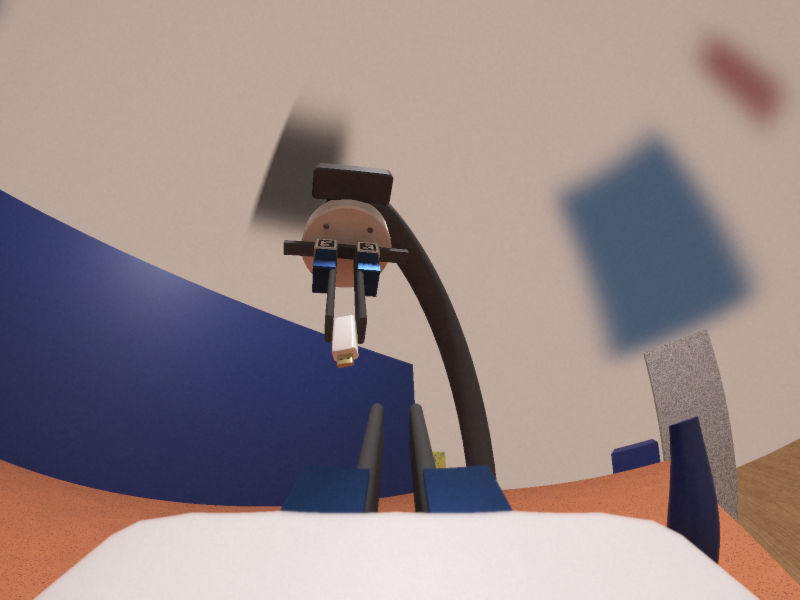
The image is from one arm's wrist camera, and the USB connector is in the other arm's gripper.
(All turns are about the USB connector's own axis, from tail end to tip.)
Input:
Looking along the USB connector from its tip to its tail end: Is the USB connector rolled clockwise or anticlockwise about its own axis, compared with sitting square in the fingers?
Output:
anticlockwise
